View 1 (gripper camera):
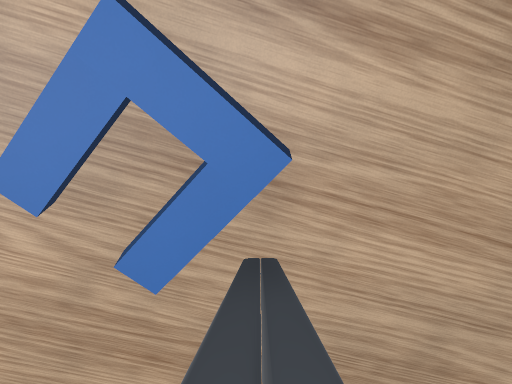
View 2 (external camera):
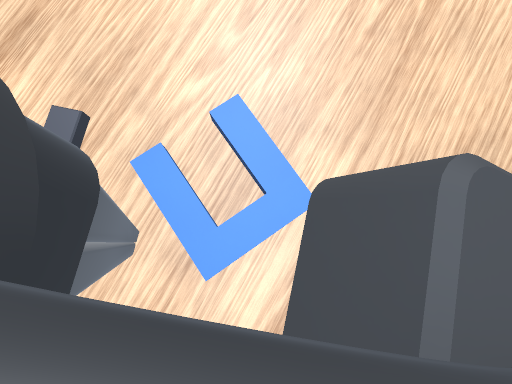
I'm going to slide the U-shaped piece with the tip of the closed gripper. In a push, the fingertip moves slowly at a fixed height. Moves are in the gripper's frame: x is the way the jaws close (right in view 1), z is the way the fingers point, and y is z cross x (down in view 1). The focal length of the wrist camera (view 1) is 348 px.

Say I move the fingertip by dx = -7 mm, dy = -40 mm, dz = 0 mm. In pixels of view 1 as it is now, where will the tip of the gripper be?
(240, 175)

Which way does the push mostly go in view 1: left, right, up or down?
up

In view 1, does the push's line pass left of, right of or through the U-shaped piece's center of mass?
Right of it

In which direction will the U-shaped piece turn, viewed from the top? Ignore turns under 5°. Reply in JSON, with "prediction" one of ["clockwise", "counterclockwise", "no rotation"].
{"prediction": "counterclockwise"}
